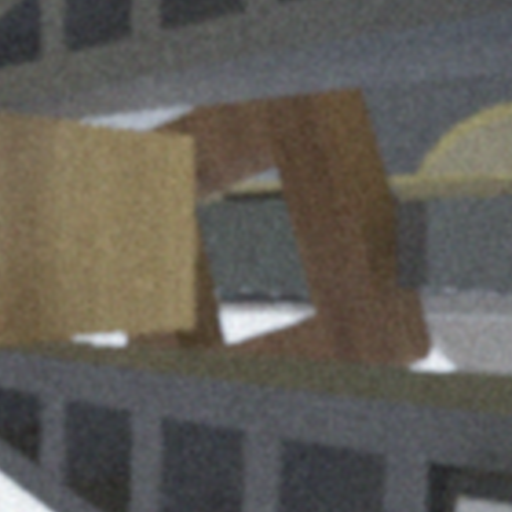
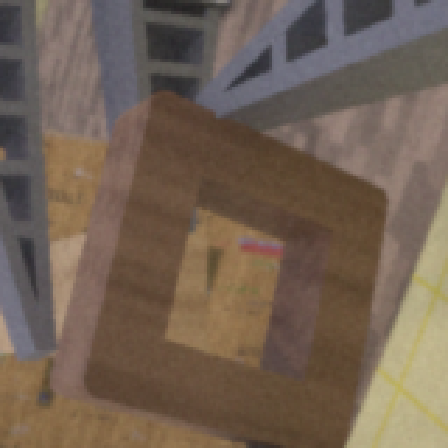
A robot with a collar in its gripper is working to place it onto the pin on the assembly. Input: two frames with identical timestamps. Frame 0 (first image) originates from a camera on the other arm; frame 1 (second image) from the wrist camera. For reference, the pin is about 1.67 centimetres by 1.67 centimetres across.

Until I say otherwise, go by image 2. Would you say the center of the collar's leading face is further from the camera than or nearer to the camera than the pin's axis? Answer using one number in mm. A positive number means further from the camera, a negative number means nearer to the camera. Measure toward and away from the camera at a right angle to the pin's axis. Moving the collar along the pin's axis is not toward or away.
-2.0
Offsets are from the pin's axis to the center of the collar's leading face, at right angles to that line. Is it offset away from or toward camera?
Toward
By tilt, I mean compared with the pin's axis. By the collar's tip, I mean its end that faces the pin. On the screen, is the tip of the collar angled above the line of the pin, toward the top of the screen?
No
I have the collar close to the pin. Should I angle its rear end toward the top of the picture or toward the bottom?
Bottom
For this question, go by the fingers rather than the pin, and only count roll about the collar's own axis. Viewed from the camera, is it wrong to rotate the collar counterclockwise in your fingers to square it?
No
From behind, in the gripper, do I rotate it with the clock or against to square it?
against
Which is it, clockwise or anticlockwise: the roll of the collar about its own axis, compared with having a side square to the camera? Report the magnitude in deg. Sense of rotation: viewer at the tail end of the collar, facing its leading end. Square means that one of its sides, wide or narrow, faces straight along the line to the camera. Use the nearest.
Clockwise, 26 degrees
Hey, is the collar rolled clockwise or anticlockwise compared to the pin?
Clockwise
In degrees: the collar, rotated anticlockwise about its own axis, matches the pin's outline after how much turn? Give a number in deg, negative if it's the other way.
+17
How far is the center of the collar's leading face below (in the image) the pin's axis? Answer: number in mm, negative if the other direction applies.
-0.3
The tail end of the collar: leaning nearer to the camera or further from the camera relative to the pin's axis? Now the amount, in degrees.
Further, 1 degree
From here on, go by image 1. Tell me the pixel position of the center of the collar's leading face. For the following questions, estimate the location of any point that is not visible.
(224, 254)
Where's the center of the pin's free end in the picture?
(118, 233)
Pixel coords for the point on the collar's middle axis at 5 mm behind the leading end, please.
(250, 253)
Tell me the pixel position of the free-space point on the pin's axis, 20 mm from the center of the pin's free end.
(230, 234)
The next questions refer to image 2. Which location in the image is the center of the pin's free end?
(153, 295)
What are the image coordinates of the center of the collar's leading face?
(208, 289)
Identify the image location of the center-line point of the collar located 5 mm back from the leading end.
(231, 285)
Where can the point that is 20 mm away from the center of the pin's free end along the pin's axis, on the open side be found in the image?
(230, 290)
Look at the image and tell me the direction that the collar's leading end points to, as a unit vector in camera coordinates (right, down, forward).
[-0.46, 0.10, 0.88]
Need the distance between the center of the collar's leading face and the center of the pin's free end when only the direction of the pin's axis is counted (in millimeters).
18.5 mm
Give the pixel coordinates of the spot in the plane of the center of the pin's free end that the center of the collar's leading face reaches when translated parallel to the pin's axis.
(139, 294)
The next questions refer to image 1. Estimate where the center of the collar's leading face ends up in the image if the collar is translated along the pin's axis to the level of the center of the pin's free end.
(119, 255)
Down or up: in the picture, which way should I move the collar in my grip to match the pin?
up
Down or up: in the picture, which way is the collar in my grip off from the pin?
down
